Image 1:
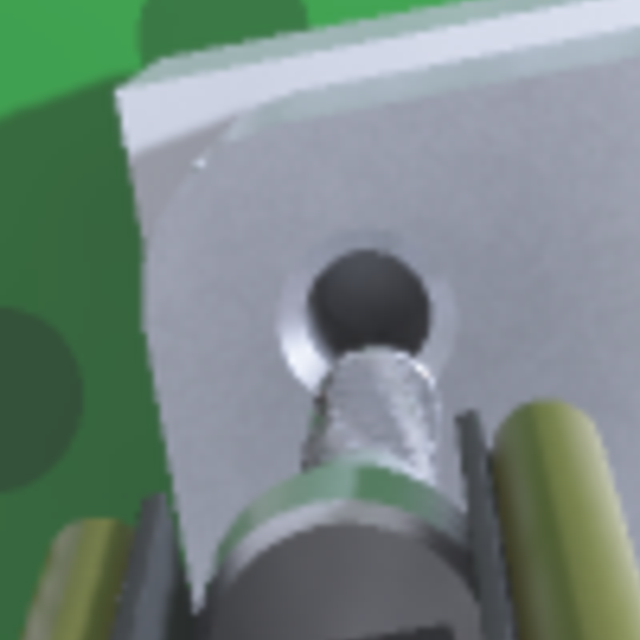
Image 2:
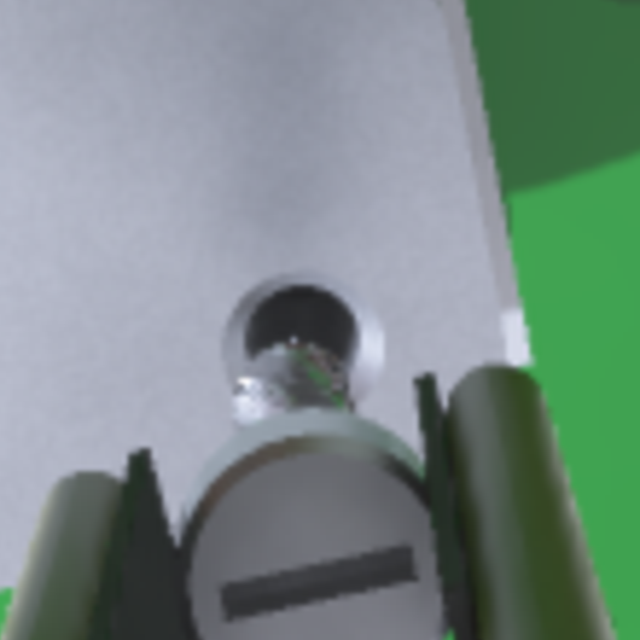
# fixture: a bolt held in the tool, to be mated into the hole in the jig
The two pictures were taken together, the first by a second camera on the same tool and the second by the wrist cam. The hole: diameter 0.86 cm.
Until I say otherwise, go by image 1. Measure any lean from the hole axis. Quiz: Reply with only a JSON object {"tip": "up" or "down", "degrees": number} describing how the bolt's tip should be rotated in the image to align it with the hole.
{"tip": "down", "degrees": 8}
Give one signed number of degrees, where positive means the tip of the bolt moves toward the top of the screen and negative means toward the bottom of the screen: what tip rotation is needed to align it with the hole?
-8
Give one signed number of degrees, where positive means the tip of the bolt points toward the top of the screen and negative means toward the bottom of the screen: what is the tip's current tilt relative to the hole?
8
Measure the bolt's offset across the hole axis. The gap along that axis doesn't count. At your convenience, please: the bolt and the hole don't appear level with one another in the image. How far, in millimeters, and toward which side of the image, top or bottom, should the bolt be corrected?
Toward the top, 2.9 mm
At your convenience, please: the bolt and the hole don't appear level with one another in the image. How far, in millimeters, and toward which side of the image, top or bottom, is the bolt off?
Toward the bottom, 2.9 mm
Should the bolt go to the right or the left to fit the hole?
It should go to the left.
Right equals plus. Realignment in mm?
-0.9 mm
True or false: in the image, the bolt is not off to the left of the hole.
True
